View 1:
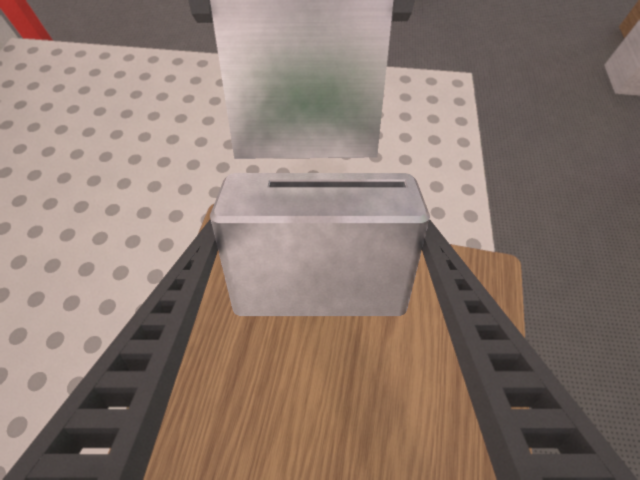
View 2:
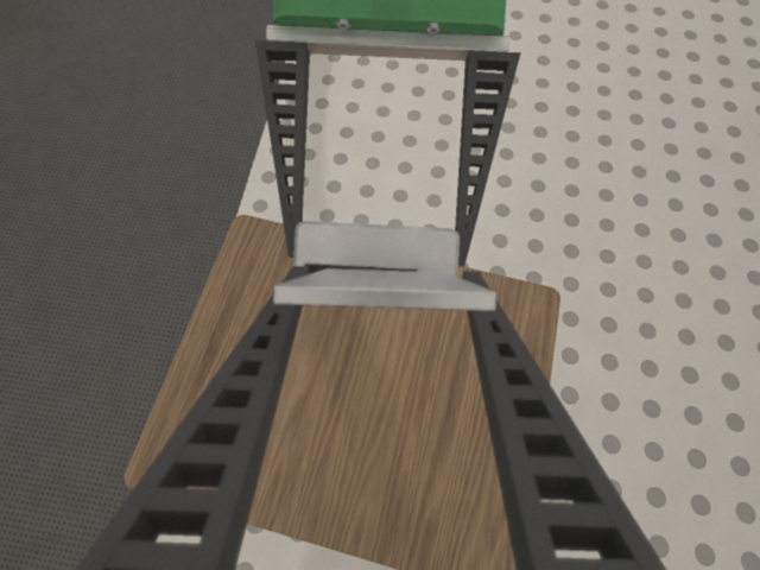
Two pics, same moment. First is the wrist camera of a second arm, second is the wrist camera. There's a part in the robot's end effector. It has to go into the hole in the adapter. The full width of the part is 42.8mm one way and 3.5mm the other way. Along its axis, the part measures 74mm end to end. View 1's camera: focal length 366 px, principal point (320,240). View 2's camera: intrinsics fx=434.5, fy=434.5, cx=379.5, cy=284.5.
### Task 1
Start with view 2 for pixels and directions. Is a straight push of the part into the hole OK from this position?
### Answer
No. Swing the part's tail end 4° up in the image, pivoting on its tip. Shift the part 10 mm left and 1 mm up in the image. Then push it straight in.
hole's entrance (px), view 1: (337,183)
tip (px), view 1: (306,156)
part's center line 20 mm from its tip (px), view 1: (304,86)
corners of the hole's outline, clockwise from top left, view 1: (270,180), (404,180), (406,186), (269,186)
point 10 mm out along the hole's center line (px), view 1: (338,154)
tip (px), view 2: (385,275)
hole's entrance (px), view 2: (360,271)
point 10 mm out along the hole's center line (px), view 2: (359,271)
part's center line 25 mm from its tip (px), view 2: (385,280)
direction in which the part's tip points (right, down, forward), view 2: [0.02, -0.08, 1.00]
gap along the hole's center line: 9 mm
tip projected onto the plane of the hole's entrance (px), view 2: (385,275)
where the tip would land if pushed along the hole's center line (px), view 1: (306,182)
